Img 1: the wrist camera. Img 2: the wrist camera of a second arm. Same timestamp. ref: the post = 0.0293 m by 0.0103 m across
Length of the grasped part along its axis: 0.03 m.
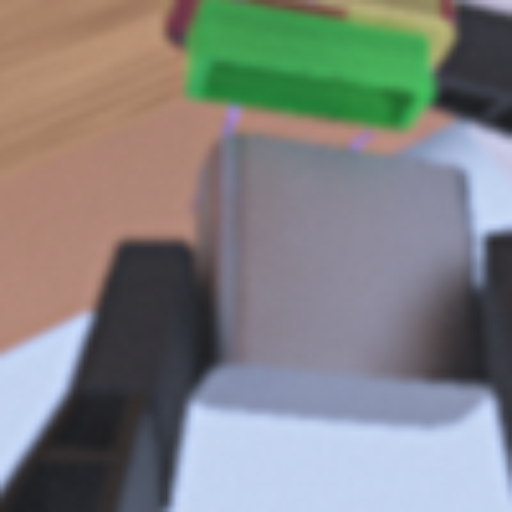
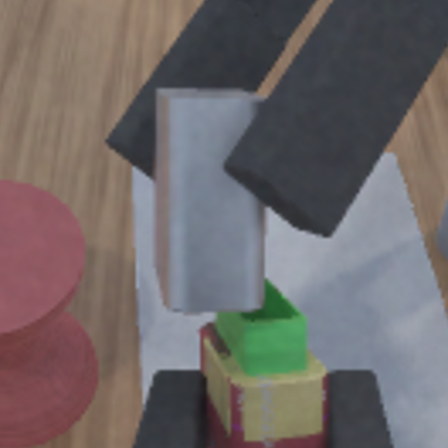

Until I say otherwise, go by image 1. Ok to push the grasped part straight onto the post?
Not yet. Swing the grasped part's back end 2° farther from the camera, pivoting on its leading end. Roll it 3° counterclockwise, as seen from its back end. Move the grasped part 3 mm left and 11 mm closer to the camera. Then guide it straight on.

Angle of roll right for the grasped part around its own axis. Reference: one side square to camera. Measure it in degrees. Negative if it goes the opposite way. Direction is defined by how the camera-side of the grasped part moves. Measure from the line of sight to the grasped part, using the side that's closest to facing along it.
21

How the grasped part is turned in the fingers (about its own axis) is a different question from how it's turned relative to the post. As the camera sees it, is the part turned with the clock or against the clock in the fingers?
with
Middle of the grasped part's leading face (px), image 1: (333, 176)
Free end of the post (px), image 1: (308, 95)
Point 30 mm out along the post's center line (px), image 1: (306, 326)
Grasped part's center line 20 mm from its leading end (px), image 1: (339, 320)
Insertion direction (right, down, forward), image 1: [-0.01, -0.81, 0.58]
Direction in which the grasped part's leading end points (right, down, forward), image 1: [-0.05, -0.79, 0.61]
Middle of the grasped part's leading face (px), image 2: (204, 283)
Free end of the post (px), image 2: (257, 299)
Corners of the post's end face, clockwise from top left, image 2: (212, 281), (266, 277), (309, 319), (244, 325)
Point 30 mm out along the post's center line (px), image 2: (252, 122)
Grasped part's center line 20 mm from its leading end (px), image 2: (205, 158)
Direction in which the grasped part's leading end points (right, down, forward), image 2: [-0.03, 0.99, 0.16]
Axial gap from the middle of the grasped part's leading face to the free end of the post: 5 mm
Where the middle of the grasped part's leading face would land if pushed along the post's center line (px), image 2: (205, 313)
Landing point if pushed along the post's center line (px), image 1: (333, 142)

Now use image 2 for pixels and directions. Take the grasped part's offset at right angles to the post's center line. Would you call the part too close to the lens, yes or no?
Yes

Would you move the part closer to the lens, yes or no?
No
